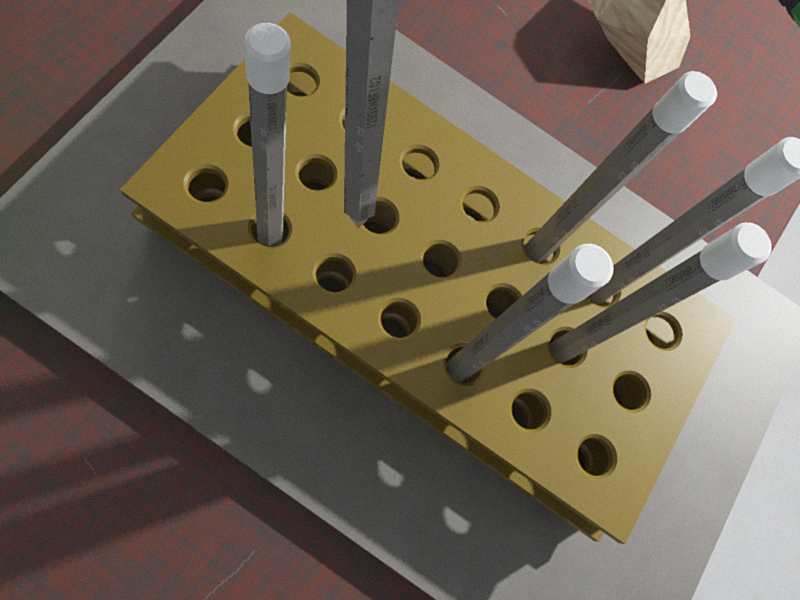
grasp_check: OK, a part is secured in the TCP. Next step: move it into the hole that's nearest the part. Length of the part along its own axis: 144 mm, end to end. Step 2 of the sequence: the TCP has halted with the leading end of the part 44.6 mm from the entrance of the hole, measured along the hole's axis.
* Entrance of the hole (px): (334, 273)
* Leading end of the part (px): (358, 226)
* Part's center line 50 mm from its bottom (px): (364, 140)
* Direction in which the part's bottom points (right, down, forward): [-0.08, 0.30, 0.95]
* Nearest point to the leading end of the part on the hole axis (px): (346, 225)
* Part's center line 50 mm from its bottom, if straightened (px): (382, 143)
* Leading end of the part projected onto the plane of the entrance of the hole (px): (344, 274)

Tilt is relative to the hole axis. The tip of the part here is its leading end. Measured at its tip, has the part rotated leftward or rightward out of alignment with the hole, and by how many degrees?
Rightward, 5°

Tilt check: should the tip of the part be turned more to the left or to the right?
left
